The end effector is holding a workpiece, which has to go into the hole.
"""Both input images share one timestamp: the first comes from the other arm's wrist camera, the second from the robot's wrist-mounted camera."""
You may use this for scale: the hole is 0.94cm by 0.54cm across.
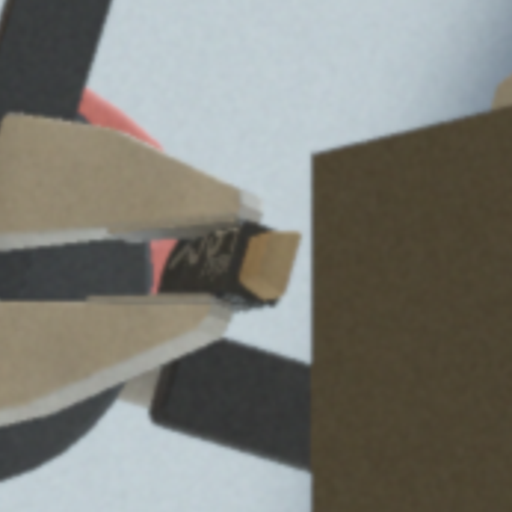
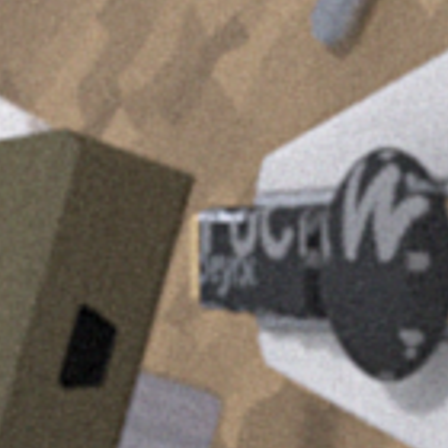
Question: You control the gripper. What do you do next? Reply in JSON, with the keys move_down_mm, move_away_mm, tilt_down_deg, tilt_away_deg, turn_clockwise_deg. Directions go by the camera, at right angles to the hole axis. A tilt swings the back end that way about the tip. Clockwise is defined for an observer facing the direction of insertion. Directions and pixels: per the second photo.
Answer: {"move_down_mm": 10.2, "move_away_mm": -5.2, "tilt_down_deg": -1, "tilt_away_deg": 5, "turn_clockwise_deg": 18}
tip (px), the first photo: (278, 259)
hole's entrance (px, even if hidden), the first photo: (360, 351)
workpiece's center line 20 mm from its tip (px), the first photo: (222, 273)
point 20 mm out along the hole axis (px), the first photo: (278, 350)
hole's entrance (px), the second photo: (89, 351)
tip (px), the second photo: (210, 257)
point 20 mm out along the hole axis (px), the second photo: (181, 362)
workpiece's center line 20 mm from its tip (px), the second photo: (308, 261)
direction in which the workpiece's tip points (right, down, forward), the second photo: [-0.18, 0.00, 0.98]
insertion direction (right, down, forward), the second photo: [-0.27, 0.01, 0.96]
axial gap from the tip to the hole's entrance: 15 mm
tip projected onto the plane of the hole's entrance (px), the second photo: (139, 257)
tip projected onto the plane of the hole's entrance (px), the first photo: (340, 252)
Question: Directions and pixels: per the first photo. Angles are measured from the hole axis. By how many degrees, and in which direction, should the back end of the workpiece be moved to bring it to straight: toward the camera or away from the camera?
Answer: 4.6°, toward the camera
